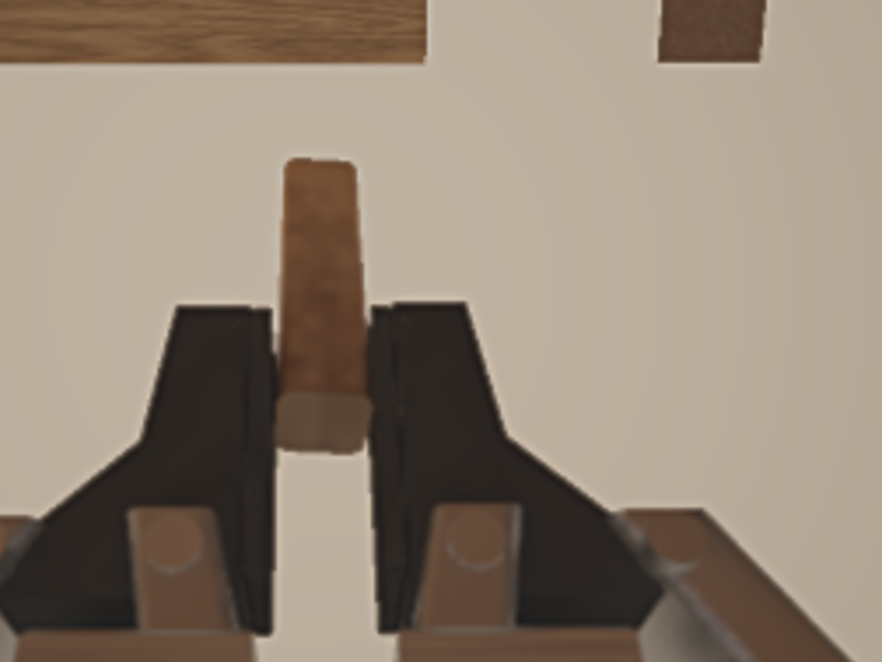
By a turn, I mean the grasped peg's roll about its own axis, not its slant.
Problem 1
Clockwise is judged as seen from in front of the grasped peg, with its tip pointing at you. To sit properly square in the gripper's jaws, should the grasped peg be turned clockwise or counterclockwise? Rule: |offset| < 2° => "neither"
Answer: clockwise
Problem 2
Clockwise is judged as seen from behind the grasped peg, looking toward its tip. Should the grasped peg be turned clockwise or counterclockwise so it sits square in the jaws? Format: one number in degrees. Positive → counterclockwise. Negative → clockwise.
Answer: 6
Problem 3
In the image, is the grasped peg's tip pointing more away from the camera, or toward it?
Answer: away
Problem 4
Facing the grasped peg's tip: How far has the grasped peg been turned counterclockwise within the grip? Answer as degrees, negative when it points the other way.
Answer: 6
